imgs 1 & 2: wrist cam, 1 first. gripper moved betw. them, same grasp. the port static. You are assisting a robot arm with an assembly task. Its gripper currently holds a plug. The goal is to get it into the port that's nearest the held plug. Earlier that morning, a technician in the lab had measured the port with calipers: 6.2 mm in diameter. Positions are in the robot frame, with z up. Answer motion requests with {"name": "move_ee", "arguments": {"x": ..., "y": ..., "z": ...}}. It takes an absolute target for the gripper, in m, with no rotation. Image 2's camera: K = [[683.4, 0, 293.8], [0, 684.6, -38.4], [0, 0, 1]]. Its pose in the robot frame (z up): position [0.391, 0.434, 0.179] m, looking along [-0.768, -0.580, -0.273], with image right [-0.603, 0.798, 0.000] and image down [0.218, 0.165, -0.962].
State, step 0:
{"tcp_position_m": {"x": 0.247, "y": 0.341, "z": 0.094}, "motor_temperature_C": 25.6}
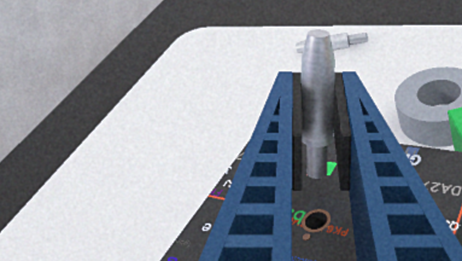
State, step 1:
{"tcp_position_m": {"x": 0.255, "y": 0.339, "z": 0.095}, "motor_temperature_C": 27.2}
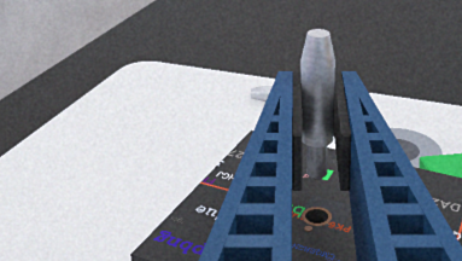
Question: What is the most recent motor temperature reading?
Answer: 27.2 C

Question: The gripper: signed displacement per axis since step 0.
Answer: {"x": 0.008, "y": -0.002, "z": 0.001}

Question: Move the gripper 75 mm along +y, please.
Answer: {"name": "move_ee", "arguments": {"x": 0.255, "y": 0.414, "z": 0.095}}

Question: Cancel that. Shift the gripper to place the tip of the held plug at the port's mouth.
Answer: {"name": "move_ee", "arguments": {"x": 0.257, "y": 0.340, "z": 0.084}}
